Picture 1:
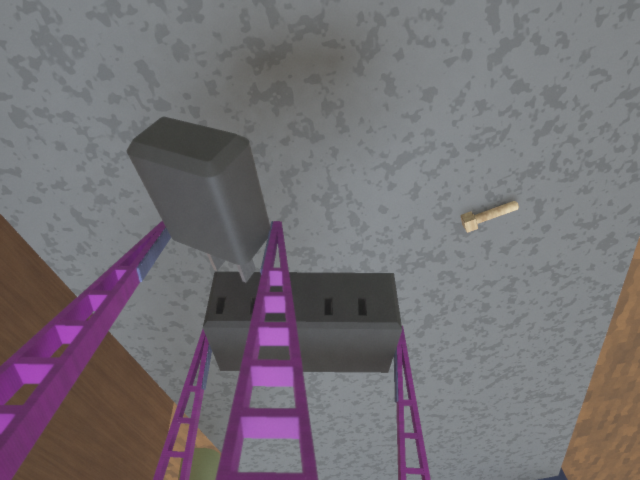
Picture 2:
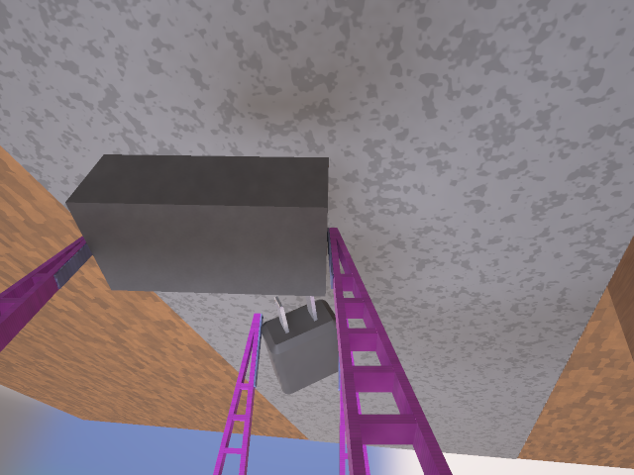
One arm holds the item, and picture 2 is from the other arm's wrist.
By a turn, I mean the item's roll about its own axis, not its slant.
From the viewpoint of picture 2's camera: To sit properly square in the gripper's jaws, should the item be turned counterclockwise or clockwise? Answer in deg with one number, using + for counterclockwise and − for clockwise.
-27
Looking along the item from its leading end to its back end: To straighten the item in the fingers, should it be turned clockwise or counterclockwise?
Clockwise
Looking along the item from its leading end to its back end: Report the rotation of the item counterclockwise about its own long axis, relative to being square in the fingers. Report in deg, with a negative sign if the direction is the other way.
+27
